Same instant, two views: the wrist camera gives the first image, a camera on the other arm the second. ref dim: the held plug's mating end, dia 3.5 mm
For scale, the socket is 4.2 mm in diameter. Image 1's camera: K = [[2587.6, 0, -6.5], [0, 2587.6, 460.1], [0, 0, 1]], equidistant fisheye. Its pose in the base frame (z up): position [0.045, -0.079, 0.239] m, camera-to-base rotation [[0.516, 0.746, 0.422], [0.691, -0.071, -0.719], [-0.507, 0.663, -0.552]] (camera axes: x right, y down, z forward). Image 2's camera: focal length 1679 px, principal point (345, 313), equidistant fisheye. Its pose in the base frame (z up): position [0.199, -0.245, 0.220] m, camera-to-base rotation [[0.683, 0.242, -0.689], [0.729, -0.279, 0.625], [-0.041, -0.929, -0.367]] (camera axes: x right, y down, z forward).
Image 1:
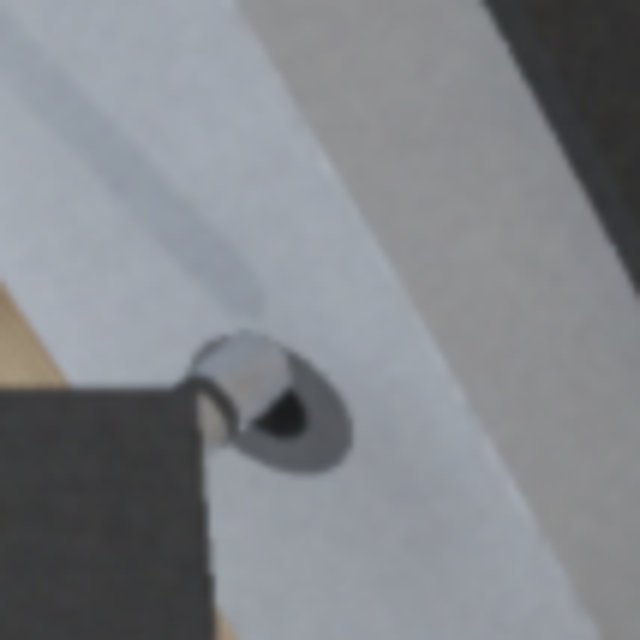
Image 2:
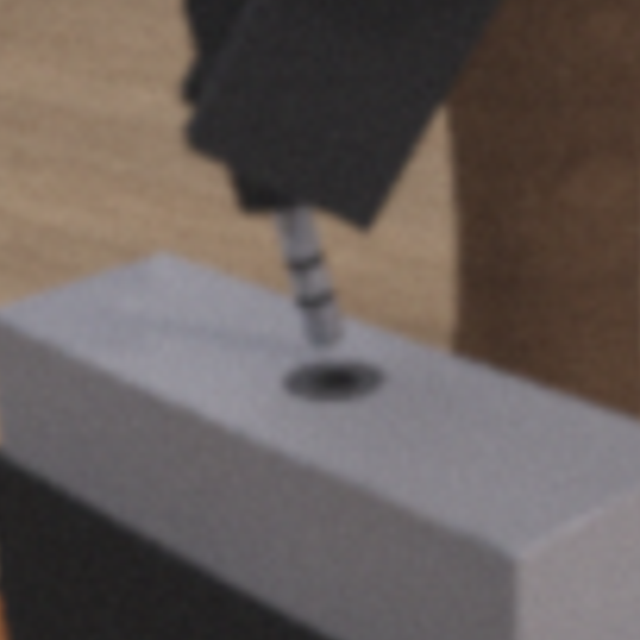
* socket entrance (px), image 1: (270, 405)
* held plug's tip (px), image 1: (266, 355)
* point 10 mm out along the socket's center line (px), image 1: (172, 549)
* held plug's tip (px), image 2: (327, 343)
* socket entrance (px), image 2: (333, 380)
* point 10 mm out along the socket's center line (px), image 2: (328, 269)
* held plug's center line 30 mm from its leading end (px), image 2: (238, 15)
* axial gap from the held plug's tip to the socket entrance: 1.4 mm
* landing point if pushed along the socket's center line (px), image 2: (328, 358)
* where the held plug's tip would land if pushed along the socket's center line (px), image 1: (280, 336)
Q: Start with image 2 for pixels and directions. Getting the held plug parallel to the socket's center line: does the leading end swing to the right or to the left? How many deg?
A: left, 11.5°
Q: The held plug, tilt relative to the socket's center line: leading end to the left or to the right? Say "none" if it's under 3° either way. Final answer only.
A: right
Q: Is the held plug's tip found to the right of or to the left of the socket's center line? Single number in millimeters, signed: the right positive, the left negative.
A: -0.4
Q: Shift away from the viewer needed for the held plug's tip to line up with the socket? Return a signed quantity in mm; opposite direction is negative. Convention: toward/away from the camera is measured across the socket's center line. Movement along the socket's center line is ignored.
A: -4.9
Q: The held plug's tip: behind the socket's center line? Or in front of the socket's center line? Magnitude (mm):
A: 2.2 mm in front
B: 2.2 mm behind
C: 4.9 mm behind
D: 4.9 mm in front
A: C
